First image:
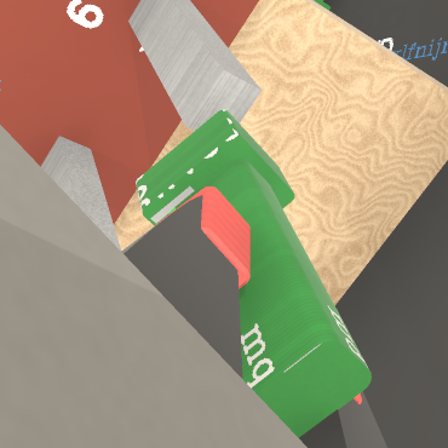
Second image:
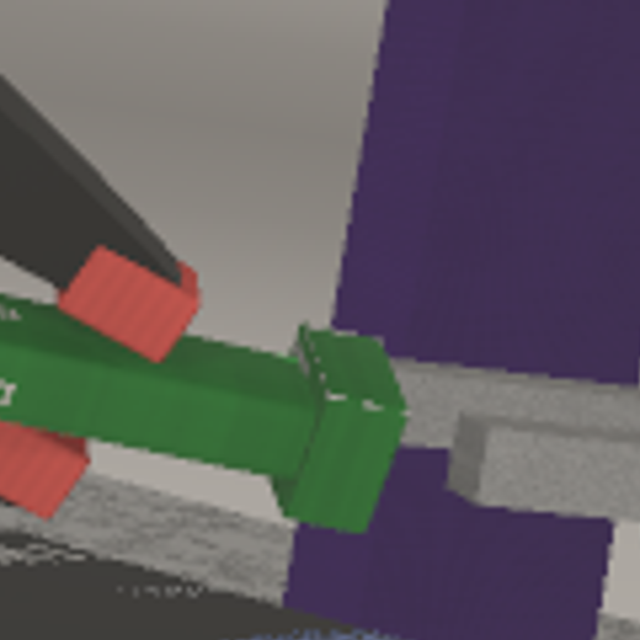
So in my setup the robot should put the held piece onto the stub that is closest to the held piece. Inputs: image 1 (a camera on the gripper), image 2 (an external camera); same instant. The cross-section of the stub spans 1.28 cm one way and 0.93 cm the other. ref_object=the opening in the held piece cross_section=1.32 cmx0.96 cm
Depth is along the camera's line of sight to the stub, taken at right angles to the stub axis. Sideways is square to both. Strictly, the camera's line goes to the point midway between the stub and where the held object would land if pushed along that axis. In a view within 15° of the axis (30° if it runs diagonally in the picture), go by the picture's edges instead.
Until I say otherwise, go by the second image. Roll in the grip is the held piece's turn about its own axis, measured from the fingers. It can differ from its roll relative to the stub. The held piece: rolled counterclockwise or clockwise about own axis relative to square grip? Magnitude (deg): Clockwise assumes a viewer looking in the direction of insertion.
0.8° counterclockwise
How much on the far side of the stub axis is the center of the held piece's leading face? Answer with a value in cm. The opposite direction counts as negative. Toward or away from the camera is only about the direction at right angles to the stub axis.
1.0
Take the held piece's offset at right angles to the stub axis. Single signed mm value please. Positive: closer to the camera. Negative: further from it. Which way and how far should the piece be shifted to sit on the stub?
10
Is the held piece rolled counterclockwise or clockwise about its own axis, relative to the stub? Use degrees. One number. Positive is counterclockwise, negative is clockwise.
-17.8
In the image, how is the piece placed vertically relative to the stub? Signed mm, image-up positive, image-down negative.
+1 mm
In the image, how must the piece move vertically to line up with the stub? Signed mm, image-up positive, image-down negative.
-1 mm
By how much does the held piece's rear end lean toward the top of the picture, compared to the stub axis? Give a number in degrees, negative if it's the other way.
5.4
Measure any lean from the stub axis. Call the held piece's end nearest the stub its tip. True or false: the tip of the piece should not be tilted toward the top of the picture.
False
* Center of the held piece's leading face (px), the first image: [208, 175]
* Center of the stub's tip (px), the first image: [223, 108]
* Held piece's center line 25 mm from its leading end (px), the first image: [240, 253]
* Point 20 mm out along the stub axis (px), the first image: [258, 160]
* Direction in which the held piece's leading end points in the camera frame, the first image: [-0.24, -0.45, 0.86]
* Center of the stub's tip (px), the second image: [467, 457]
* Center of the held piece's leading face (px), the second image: [372, 436]
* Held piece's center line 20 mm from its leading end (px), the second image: [217, 403]
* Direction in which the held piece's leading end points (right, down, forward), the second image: [0.88, 0.26, 0.40]
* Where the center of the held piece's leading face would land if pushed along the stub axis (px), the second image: [444, 444]
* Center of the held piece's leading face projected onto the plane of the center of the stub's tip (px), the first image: [195, 151]
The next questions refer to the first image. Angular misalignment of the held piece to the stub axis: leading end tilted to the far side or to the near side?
Far side
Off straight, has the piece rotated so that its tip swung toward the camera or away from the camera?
Away from the camera
